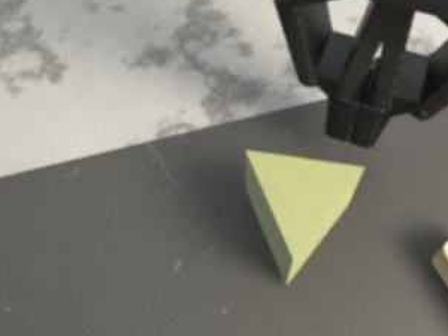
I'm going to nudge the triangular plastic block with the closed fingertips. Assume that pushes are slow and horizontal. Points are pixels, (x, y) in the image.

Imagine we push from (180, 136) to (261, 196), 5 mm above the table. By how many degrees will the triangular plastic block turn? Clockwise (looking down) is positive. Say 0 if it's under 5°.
0
